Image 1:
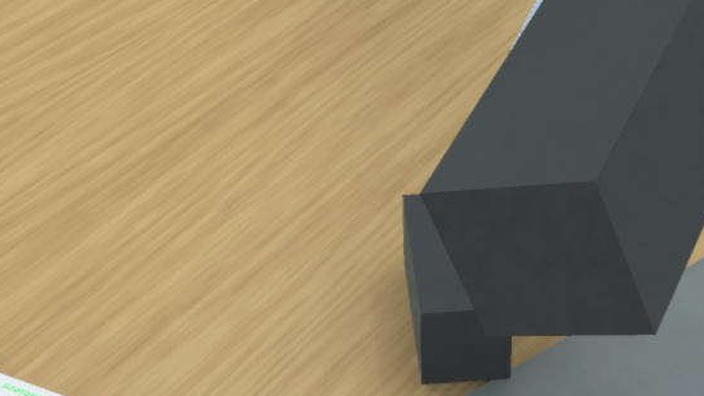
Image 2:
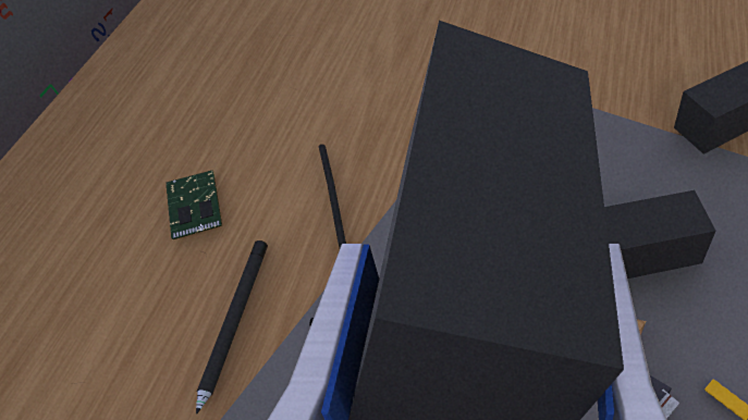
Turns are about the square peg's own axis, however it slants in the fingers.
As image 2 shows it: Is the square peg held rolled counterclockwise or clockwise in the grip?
Clockwise
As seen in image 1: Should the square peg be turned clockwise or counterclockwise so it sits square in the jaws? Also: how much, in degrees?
Clockwise, 20 deg
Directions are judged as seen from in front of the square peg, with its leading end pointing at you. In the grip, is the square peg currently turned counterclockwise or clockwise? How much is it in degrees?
Counterclockwise, 20 deg
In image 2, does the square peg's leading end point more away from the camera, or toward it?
Away
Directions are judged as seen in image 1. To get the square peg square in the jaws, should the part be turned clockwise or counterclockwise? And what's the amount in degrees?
Clockwise, 20 deg
